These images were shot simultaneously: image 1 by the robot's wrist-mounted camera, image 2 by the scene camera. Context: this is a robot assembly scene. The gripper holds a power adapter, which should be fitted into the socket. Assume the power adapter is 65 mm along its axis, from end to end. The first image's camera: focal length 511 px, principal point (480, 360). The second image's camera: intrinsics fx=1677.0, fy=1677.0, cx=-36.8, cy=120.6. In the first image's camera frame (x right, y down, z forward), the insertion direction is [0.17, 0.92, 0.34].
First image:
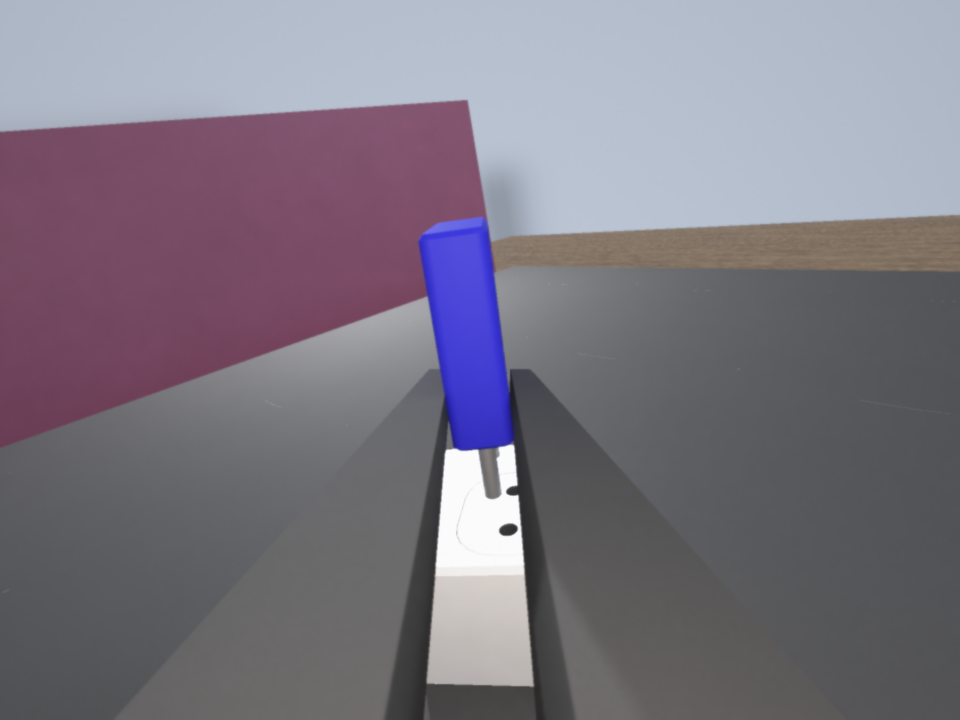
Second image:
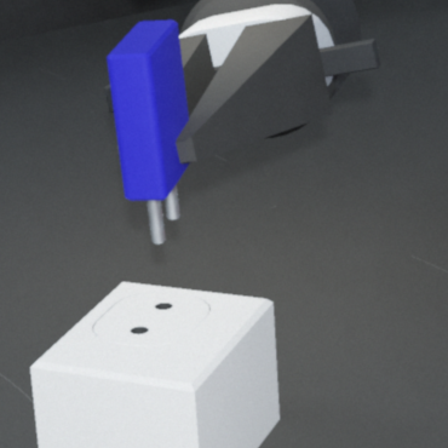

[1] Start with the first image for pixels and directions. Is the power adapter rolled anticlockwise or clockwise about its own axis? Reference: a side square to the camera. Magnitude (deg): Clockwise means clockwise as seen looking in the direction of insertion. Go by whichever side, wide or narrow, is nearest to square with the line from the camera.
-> clockwise, 4 degrees
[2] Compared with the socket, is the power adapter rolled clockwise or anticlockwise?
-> anticlockwise
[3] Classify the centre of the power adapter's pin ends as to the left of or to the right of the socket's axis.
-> left
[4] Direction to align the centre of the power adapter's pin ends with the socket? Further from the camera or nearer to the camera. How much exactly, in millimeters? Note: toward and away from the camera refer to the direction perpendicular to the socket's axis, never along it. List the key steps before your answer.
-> The first image: lower end at (493, 475), socket at (511, 509)
The second image: lower end at (166, 229), socket at (151, 318)
Let g be the gap along the axis, d the offset away from the first image's camera, and s the offset to the right in the first image
s ≈ -3.4 mm
In the first image it looks 9.2 mm out along the axis: 0.8 g + 0.59 d + 0.01 s = 9.2
In the second image it looks 27.7 mm out along the axis: 0.91 g - 0.4 d + 0.09 s = 27.7
Solving: g = 23.6 mm, d = -16.3 mm
Final answer: further, 16.3 mm
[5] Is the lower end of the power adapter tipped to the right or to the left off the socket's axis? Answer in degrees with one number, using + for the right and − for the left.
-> -2
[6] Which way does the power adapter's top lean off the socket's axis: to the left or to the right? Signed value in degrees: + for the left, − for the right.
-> -2
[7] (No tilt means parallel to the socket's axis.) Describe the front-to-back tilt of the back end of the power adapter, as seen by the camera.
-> Leaning away from the camera
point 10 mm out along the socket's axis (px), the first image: (506, 481)
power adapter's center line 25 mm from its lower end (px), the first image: (480, 387)
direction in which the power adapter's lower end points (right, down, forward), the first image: [0.14, 0.94, 0.31]
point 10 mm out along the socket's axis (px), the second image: (149, 289)
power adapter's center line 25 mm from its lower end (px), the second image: (157, 156)
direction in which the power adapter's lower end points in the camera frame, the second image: [0.15, 0.94, 0.30]
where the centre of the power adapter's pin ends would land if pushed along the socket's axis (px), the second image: (171, 297)
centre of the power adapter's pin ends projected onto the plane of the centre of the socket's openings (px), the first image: (506, 546)
